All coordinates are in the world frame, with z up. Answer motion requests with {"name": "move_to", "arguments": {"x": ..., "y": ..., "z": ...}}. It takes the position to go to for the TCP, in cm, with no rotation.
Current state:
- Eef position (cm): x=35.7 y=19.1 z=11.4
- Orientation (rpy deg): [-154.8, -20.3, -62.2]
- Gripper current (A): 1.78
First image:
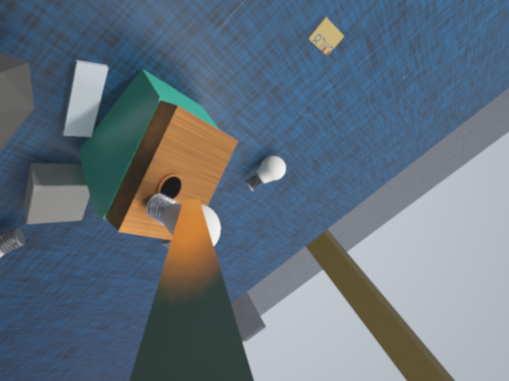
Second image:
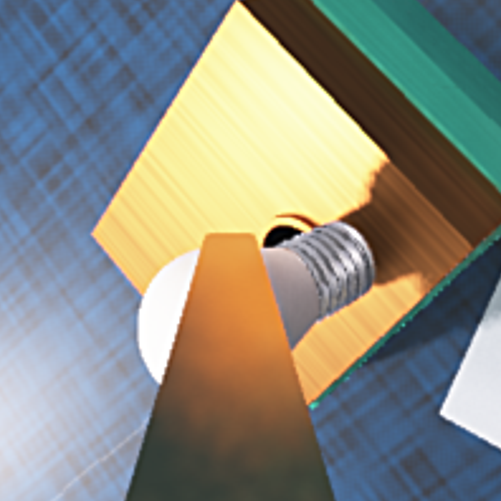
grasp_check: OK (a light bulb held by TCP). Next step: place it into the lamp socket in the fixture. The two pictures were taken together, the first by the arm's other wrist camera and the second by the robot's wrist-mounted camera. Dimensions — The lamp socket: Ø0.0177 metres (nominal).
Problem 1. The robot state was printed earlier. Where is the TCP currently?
x=35.7 y=19.1 z=11.4
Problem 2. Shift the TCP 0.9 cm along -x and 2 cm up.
{"name": "move_to", "arguments": {"x": 34.8, "y": 19.1, "z": 13.4}}
